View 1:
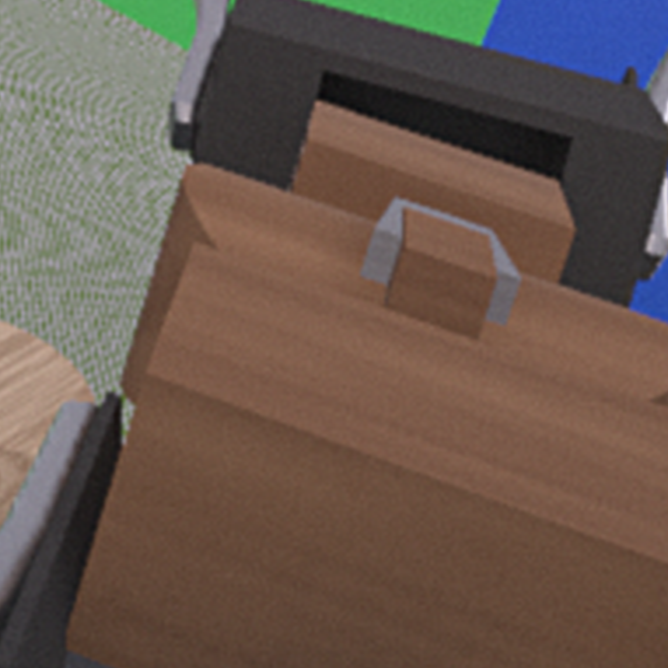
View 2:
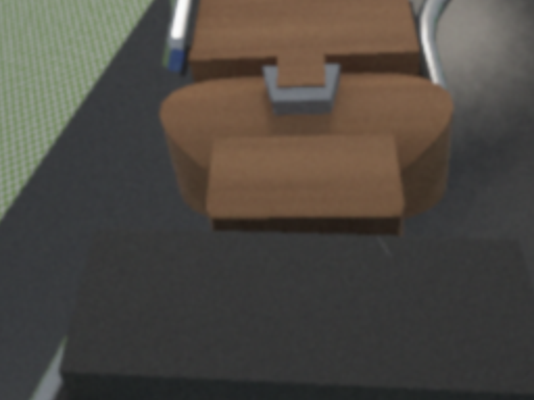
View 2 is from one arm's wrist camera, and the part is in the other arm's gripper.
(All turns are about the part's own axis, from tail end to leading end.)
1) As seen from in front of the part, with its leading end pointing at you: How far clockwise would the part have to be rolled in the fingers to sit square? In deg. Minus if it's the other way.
+18
